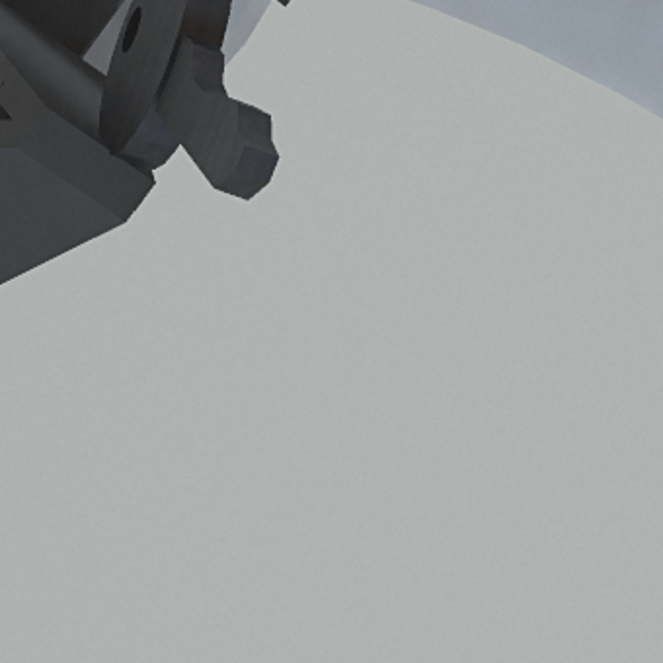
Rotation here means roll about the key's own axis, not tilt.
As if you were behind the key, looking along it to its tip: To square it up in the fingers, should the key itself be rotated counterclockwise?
yes
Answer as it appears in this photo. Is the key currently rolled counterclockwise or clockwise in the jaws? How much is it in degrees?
15° counterclockwise
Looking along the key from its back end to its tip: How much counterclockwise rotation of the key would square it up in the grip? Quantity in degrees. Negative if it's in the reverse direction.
15
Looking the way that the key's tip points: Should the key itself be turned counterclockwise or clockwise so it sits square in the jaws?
counterclockwise
